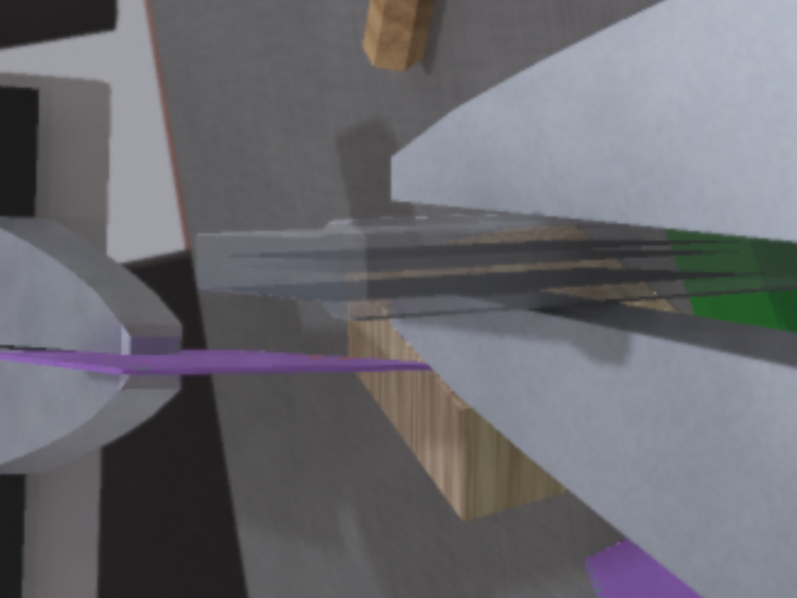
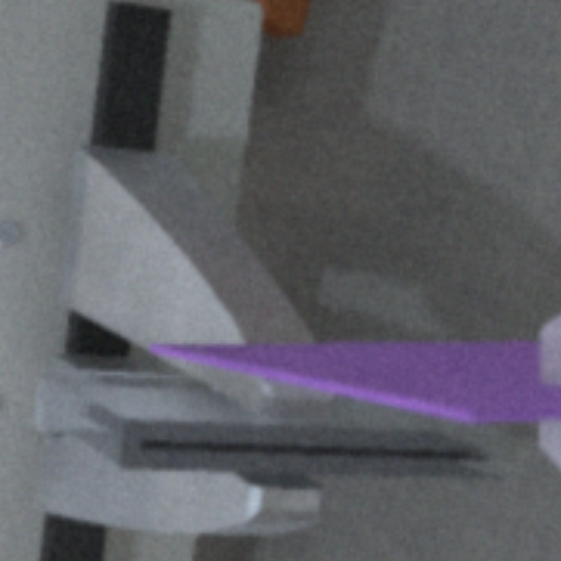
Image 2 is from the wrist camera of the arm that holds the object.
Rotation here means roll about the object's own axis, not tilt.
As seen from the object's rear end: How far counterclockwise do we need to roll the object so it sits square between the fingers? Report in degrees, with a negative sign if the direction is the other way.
0

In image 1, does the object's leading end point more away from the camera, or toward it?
Toward
